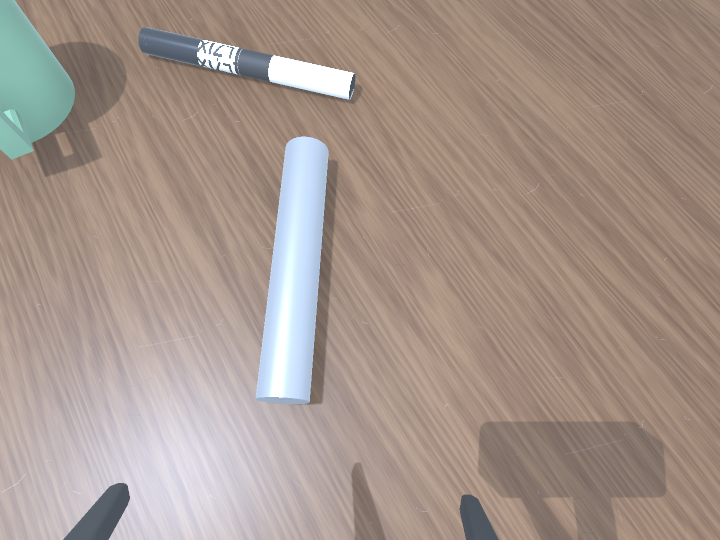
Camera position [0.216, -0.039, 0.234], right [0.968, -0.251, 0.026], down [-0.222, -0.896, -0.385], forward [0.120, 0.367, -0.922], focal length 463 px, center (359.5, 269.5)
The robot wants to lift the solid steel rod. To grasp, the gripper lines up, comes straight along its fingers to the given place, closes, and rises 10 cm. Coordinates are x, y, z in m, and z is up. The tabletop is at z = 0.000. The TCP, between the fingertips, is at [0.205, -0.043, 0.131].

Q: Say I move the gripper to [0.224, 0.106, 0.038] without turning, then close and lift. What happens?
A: The fingers miss it, and close on air.
